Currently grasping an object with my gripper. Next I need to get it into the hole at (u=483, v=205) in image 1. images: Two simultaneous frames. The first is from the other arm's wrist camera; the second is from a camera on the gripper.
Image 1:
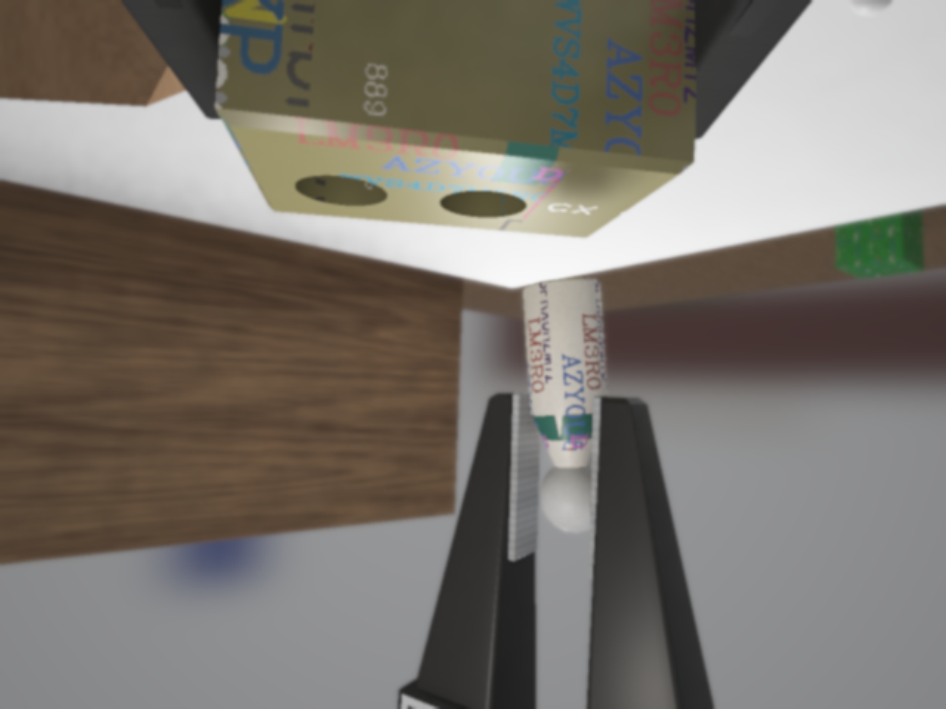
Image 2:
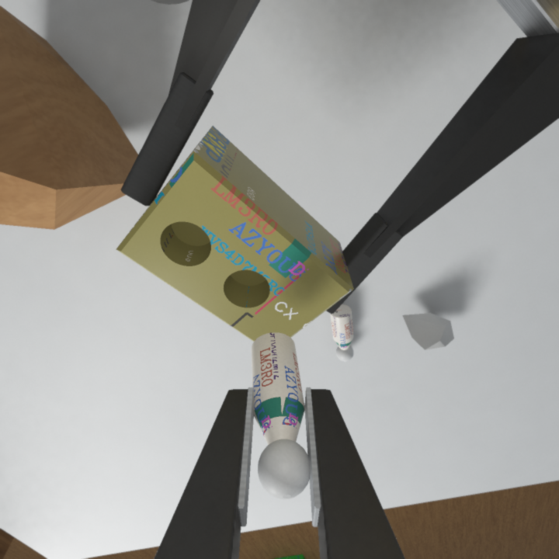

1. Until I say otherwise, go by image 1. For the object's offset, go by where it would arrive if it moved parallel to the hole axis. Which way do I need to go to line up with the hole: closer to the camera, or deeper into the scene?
Closer to the camera.
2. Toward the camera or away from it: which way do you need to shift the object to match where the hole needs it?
Toward
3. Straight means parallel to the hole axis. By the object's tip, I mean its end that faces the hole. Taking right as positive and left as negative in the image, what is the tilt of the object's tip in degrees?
-5°
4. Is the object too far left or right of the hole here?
right
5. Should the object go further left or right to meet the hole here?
left
